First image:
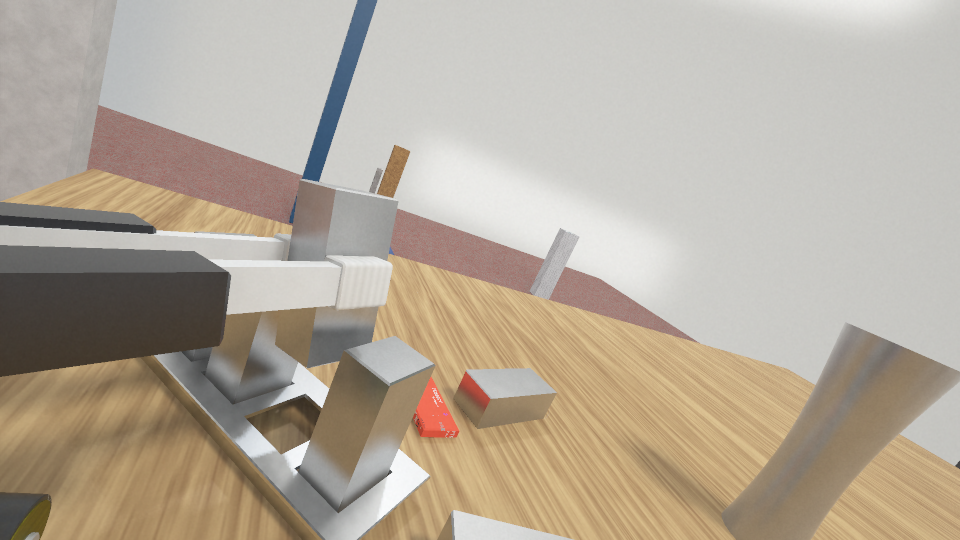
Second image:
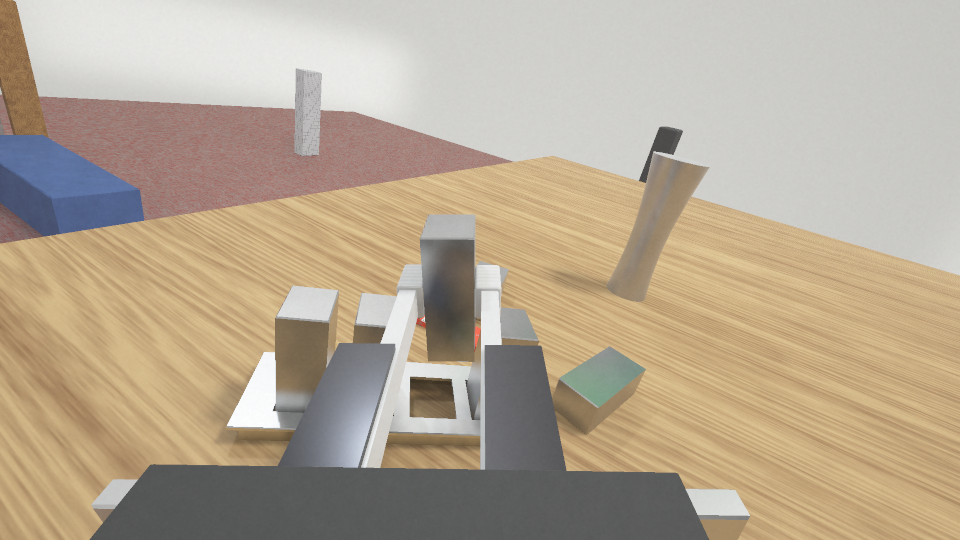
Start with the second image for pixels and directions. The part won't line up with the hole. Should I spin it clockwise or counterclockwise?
Spin it 9° counterclockwise.
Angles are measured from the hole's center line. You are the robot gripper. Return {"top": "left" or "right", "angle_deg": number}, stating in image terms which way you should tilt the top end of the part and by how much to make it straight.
{"top": "right", "angle_deg": 11}
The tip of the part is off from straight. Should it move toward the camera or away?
toward
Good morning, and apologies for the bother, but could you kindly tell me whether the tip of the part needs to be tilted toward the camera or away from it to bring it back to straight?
Toward
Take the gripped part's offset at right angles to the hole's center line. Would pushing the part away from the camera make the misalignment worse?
No
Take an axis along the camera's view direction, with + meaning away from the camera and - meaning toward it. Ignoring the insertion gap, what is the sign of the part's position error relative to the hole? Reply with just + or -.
-
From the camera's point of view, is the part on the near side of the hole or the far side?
The near side.
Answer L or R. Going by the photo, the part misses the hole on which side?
R
